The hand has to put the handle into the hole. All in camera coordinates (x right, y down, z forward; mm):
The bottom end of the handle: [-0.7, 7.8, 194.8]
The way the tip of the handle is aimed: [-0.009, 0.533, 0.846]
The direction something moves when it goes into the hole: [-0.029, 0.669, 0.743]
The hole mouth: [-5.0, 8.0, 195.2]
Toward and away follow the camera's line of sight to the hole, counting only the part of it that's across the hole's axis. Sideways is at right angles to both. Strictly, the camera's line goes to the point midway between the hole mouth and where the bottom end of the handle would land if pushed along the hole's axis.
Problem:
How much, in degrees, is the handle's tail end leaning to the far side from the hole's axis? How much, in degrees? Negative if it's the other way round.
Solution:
-10
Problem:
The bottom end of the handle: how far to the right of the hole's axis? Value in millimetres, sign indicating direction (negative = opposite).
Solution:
4.3
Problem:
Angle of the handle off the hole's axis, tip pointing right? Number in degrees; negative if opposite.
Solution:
1
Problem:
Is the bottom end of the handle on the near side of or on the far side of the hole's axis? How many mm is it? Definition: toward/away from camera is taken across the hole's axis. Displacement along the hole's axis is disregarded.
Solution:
Near side, 0.1 mm
